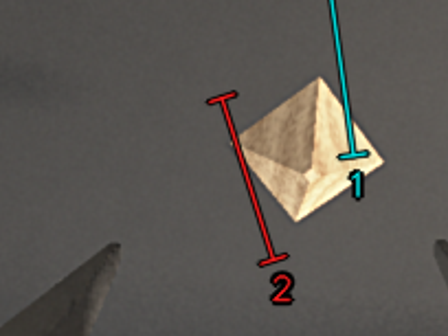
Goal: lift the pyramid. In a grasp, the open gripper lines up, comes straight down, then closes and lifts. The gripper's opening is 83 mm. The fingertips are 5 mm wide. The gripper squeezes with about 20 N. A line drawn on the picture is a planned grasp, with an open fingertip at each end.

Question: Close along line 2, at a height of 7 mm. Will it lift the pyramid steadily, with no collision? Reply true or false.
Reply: false
